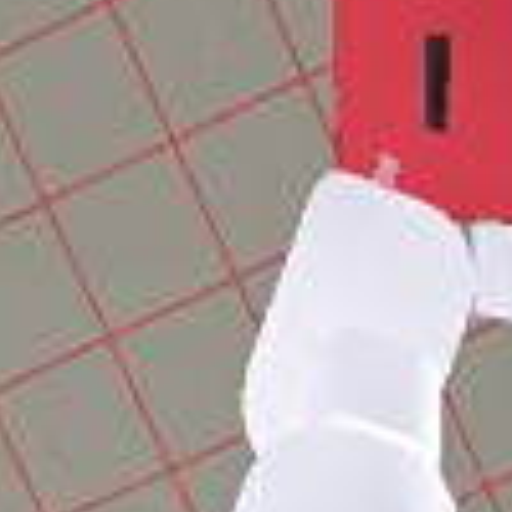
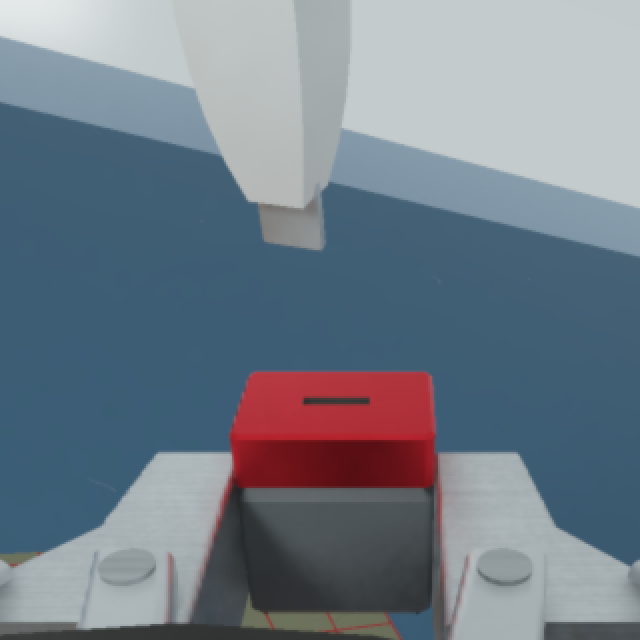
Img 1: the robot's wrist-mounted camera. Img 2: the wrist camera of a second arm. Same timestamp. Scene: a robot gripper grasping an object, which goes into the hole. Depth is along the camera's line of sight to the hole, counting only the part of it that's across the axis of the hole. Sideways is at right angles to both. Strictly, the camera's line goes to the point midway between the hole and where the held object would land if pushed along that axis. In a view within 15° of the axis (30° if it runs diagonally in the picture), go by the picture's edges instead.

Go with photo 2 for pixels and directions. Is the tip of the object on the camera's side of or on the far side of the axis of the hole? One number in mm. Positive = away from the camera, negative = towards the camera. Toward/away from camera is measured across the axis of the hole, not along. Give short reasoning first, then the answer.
Photo 2: tip at (294, 244), hole at (336, 401)
Photo 1: tip at (373, 198), hole at (436, 82)
Let g be the gap along the axis, d the offset away from photo 2's camera, and s the offset to the right in photo 2
s ≈ -3.2 mm
In photo 2 it looks 15.0 mm out along the axis: 0.9 g + 0.44 d + 0.01 s = 15.0
In photo 1 it looks 0.5 mm across the axis (right is positive): -0.79 d - 0.61 s = 0.5
Solving: g = 15.8 mm, d = 1.8 mm
So: 1.8
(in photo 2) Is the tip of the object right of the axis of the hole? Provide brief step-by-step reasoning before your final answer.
Tip at (294, 244), hole at (336, 401)
Gap along the axis ≈ 15.9 mm
Pushed straight in, it lands at (305, 394)
Its miss has a component of 30.5 px left
Scale that way ≈ 9.5 px/mm
Offset = 30.5 / 9.5 = 3.2 mm
So: no
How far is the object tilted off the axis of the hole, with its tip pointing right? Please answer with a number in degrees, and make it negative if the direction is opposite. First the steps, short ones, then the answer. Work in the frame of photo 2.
Tip at (294, 244)
10 mm back along its center line: (281, 136)
If it were straight, that would be at (286, 131)
The difference has a component of 5.2 px left
At about 11.35 px/mm, that's 5.2 / 11.35 = 0.5 mm
Its rear end leans asin(0.5 / 10) = 3° that way, so its tip points right
So: 3
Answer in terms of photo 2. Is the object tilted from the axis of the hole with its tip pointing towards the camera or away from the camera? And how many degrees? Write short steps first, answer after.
Tip at (294, 244)
10 mm back along its center line: (281, 136)
If it were straight, that would be at (286, 131)
The difference has a component of 3.4 px towards the camera
At about 2.24 px/mm, that's 3.4 / 2.24 = 1.5 mm
Its rear end leans asin(1.5 / 10) = 9° that way, so its tip points away from the camera
So: away, 9°
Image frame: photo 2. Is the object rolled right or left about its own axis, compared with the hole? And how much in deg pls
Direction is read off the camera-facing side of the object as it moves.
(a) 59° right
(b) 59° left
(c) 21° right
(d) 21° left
d
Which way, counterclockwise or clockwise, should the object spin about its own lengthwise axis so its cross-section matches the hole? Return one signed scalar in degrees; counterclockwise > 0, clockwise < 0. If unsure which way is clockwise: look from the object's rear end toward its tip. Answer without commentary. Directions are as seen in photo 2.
21
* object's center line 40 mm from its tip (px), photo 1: (341, 471)
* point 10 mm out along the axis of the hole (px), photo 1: (411, 123)
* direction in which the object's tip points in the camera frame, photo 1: [-0.01, -0.56, 0.83]
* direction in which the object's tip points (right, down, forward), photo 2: [0.03, 0.72, 0.69]
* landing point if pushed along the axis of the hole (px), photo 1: (416, 128)
